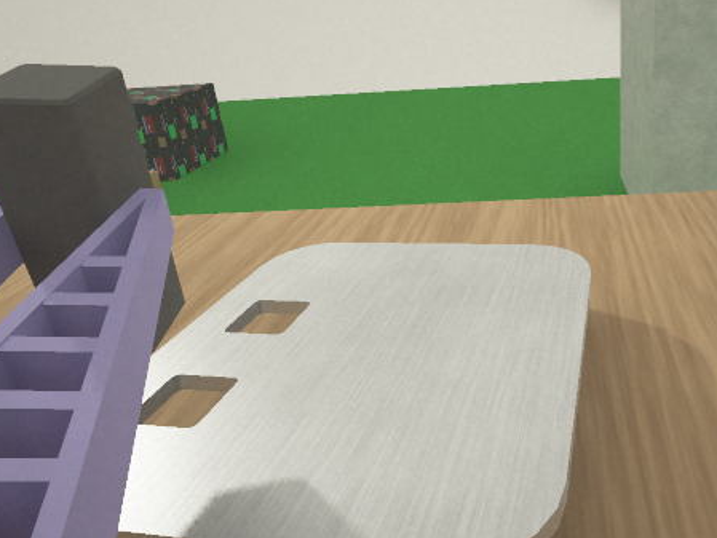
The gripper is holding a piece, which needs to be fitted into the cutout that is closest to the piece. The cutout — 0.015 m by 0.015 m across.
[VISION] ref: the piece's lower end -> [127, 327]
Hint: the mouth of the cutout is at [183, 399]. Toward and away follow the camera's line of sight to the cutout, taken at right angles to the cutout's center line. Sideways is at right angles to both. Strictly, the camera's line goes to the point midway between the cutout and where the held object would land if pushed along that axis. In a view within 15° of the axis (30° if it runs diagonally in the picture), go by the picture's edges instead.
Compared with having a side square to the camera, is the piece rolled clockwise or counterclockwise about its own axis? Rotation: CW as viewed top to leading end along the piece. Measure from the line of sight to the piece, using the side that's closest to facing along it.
Clockwise
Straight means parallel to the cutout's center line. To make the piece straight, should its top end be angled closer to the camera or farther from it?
It should be angled farther from the camera.
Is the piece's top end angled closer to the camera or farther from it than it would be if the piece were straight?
It's angled closer to the camera.
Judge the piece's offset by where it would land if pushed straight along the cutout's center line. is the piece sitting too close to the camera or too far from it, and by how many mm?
too close to the camera, 3.2 mm
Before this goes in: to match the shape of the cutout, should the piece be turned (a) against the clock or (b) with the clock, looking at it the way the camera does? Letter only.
b
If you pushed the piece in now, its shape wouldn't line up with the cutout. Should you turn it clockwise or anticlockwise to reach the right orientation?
Turn it clockwise.
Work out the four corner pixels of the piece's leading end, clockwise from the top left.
[107, 302], [184, 303], [150, 356], [64, 355]
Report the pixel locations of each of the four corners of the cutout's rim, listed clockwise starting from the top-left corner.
[120, 423], [175, 374], [241, 378], [193, 428]
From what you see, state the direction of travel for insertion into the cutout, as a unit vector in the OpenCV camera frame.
[0.07, 0.93, 0.35]
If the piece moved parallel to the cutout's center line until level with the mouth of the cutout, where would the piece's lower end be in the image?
[157, 419]
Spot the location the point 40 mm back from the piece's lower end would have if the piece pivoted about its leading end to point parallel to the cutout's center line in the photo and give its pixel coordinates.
[54, 96]
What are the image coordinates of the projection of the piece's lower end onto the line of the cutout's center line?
[157, 310]
